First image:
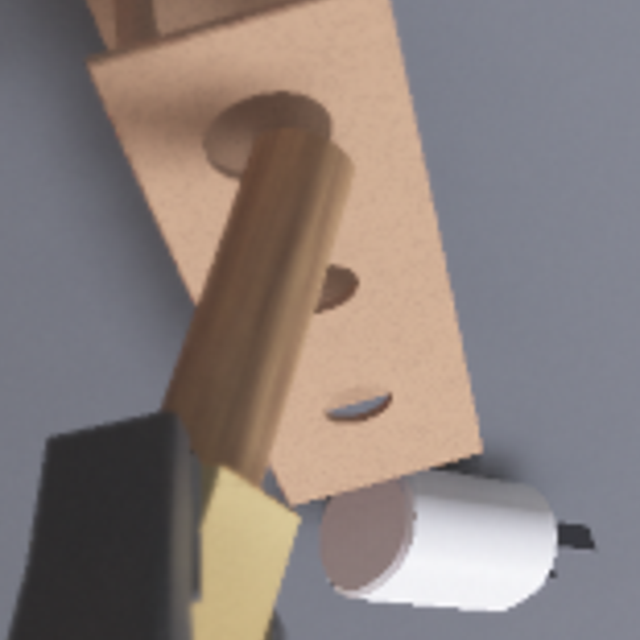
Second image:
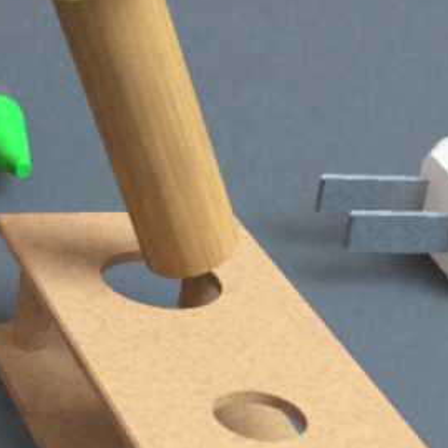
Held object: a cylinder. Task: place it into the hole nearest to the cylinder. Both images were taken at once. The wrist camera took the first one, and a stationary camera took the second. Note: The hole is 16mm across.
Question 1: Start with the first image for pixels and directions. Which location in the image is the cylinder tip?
x=303, y=161

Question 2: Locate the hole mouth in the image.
x=268, y=138

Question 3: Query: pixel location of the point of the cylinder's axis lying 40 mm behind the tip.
x=204, y=462

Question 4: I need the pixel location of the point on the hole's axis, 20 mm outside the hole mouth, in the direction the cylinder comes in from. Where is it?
x=300, y=267

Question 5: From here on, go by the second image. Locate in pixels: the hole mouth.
x=161, y=279

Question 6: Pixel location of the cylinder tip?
x=192, y=247

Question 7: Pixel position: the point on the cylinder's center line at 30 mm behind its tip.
x=126, y=52

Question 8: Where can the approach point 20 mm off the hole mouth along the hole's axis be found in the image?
x=186, y=137

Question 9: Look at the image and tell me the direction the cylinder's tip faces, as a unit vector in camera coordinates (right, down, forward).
[0.27, 0.77, 0.57]

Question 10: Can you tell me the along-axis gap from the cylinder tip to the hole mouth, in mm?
4.7 mm

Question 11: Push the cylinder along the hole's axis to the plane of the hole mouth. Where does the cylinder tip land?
x=186, y=279

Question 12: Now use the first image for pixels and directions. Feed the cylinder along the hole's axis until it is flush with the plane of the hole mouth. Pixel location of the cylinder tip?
x=295, y=132

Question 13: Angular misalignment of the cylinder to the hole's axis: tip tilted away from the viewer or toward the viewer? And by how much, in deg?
toward, 2°

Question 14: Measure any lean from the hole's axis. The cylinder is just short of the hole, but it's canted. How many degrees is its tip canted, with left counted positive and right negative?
-27°

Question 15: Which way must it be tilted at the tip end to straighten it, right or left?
left

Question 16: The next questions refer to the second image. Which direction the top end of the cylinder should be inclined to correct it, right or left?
It should be inclined to the right.

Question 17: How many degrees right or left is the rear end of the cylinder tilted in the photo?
24° left.
